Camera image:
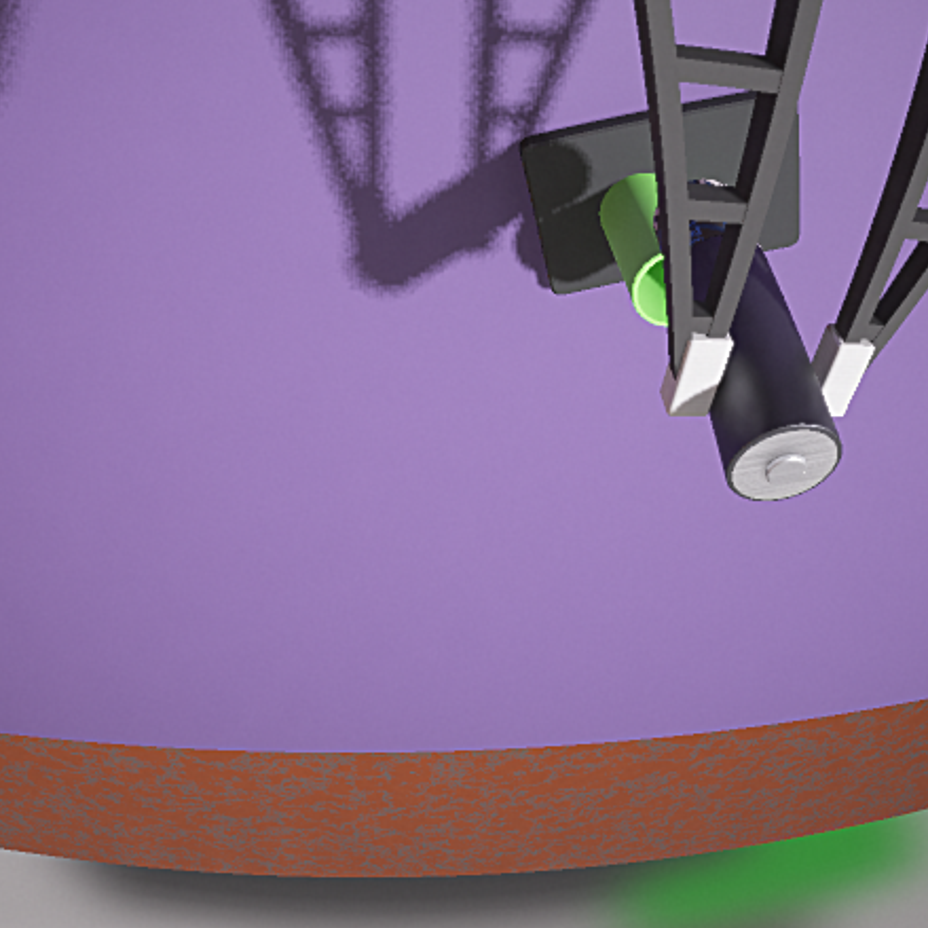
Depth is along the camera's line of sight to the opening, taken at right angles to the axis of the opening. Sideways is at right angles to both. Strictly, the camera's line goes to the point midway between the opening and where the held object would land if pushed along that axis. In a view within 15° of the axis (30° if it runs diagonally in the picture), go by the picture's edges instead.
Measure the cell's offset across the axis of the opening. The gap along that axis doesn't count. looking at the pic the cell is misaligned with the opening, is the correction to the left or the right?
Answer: to the left
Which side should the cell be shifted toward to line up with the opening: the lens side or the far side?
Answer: the far side
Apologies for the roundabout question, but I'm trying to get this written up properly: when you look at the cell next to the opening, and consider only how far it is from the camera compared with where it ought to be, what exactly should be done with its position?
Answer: Move it farther from the camera
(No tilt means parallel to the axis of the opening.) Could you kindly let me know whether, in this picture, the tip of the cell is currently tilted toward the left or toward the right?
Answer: The tip is tilted toward the right.
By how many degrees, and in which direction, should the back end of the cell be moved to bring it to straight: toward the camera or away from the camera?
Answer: 2°, toward the camera
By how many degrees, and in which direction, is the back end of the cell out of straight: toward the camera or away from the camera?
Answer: 2°, away from the camera
